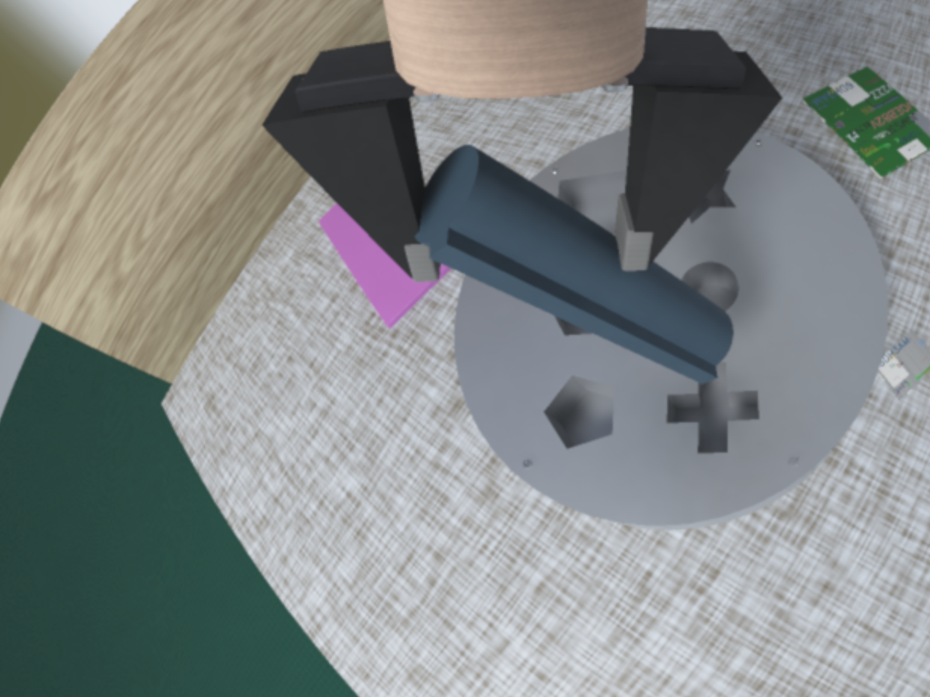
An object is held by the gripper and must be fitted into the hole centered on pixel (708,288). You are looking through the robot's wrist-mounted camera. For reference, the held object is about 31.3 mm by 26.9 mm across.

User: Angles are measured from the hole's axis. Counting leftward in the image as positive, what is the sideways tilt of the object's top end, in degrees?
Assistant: 25°
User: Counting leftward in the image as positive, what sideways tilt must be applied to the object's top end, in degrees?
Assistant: -25°
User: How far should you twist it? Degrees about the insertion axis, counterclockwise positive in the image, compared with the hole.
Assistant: -8
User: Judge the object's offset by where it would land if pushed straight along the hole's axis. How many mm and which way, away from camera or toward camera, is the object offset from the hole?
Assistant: 42.9 mm toward the camera.
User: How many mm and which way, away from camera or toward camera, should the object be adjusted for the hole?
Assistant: 42.9 mm away from the camera.
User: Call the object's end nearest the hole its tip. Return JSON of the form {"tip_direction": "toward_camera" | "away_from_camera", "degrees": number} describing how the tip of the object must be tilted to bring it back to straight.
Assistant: {"tip_direction": "away_from_camera", "degrees": 3}
